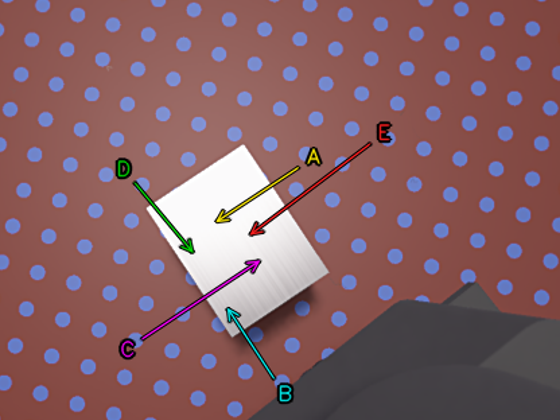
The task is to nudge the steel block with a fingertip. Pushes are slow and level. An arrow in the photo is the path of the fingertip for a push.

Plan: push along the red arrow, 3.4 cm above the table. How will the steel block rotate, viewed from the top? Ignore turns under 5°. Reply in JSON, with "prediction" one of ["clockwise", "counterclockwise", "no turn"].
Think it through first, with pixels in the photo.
The push goes from (369, 144) to (251, 233).
In the photo, it goes mostly left.
The center of mass is at (237, 244).
The push's line passes through the center of mass.
Pushing left, through the center of mass, slides it with almost no turn.
Answer: {"prediction": "no turn"}
